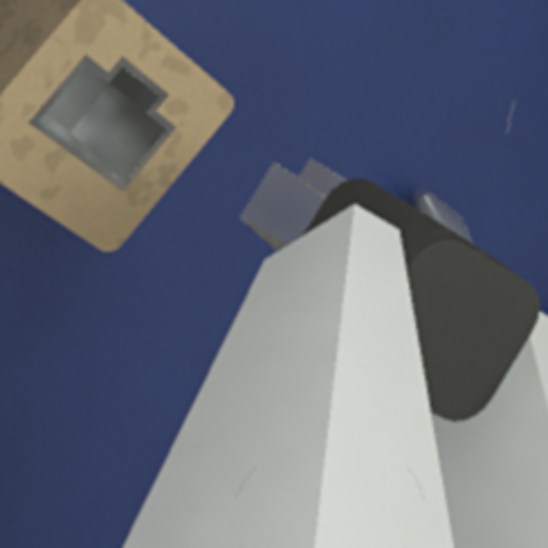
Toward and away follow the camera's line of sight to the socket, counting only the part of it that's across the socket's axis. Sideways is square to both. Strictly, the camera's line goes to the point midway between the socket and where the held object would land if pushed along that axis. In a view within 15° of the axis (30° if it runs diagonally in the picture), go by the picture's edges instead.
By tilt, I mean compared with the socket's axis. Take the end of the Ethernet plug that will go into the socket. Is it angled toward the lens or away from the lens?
Away from the lens
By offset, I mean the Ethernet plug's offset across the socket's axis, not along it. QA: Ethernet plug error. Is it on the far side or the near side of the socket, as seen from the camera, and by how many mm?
Far side, 15 mm
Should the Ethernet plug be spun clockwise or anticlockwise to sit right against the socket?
clockwise
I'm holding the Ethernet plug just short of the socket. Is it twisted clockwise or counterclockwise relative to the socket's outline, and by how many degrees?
Counterclockwise, 8 degrees.
